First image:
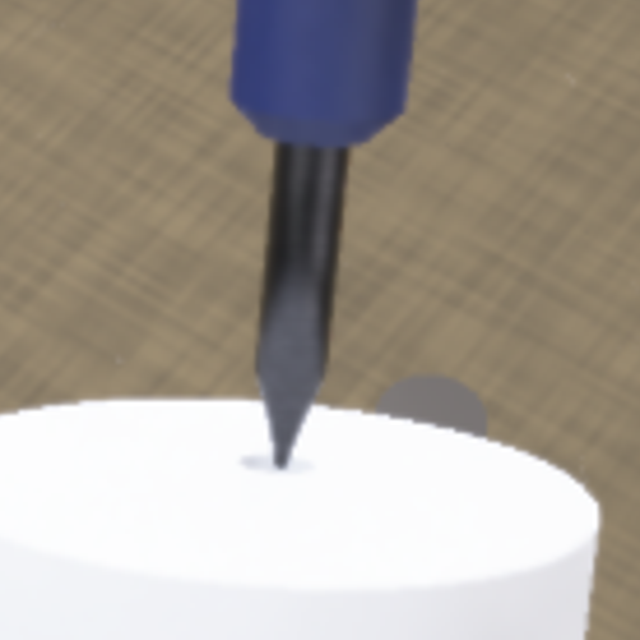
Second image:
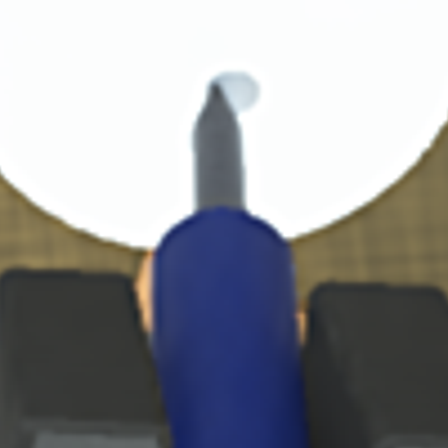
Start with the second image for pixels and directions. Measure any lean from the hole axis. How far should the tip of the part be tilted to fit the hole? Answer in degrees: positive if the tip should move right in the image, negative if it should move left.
-4.0°
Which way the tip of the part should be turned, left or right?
It should be turned to the left.
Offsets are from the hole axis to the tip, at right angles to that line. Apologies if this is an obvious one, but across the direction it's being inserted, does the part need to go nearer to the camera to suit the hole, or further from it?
further
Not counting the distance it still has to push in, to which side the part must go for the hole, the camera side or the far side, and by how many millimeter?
To the far side, 1 mm.
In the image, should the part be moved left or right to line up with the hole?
Right
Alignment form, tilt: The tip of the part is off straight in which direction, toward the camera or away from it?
The tip is off straight by 3.5° away from the camera.
